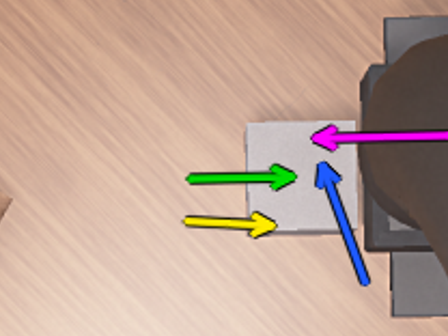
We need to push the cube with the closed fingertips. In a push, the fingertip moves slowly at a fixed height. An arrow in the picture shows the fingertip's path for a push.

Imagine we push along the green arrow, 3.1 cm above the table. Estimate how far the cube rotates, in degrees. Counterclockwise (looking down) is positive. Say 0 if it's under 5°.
0
